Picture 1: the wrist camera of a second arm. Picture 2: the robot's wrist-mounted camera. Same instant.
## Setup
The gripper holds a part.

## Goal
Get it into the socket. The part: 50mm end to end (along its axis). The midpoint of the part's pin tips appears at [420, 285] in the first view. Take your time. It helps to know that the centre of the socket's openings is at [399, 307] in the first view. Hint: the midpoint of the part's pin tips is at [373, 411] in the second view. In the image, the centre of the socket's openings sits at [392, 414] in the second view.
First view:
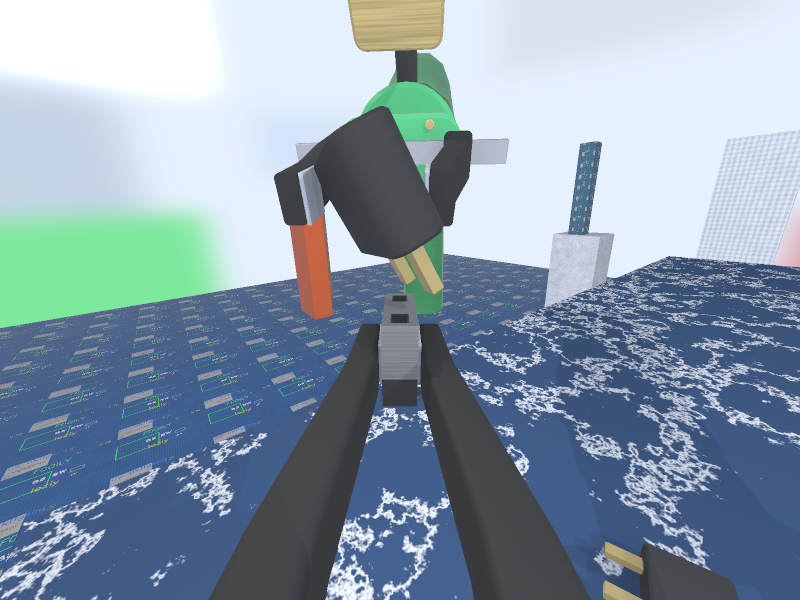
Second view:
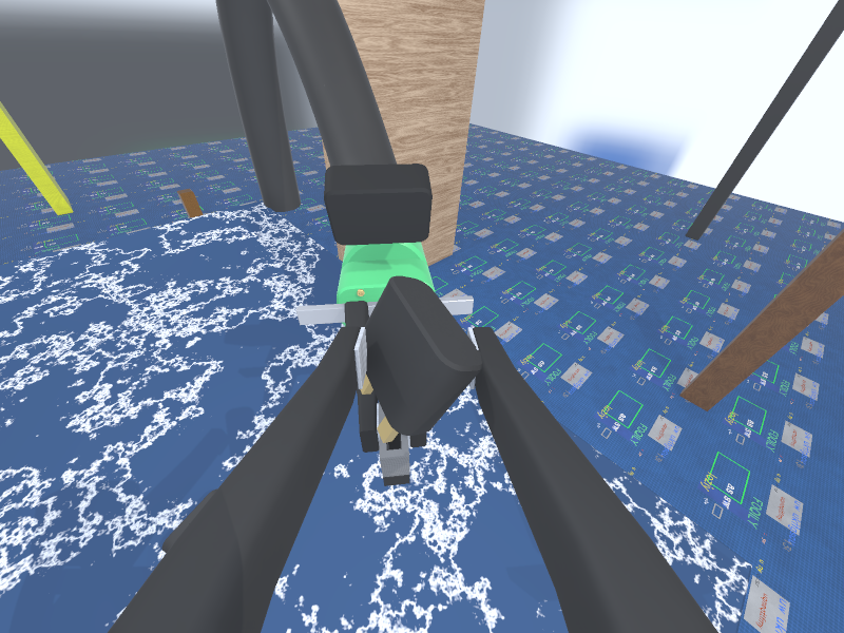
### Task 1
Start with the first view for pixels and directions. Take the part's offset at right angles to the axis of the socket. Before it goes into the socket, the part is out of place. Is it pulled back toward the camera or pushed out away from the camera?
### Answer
Pushed out

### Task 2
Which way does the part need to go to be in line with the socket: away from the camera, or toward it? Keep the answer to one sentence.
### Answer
It needs to go toward the camera.

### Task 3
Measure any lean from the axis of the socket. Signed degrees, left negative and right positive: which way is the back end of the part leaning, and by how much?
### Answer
-27.9°

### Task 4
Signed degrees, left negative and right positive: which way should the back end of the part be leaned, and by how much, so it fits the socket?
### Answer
+27.9°

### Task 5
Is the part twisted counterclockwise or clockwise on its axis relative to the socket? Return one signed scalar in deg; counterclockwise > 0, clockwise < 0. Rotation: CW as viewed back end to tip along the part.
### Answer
21.7

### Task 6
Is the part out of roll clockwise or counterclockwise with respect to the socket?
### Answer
counterclockwise

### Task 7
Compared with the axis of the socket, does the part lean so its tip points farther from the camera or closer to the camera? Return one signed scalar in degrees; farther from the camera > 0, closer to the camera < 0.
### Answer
7.2

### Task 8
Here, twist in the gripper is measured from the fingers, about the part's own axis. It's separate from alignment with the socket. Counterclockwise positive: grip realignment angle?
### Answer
-30.0°

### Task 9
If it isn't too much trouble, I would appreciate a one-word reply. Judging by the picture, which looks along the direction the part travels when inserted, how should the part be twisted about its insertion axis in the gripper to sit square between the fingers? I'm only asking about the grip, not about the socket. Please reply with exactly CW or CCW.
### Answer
CW
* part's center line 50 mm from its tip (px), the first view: [343, 142]
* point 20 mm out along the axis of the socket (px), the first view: [399, 249]
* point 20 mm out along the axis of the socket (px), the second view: [389, 386]
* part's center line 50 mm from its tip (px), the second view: [435, 316]
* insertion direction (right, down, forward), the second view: [-0.01, 0.73, 0.68]
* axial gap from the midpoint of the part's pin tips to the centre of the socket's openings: 7.4 mm
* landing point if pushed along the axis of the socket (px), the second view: [374, 420]
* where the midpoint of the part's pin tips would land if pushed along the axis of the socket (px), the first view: [420, 305]

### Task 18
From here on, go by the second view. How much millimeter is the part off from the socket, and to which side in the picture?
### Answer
7.4 mm to the left

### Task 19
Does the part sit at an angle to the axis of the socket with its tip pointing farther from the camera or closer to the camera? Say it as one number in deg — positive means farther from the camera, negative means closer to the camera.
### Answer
-3.6

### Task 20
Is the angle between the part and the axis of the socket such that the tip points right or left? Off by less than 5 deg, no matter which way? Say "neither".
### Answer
left
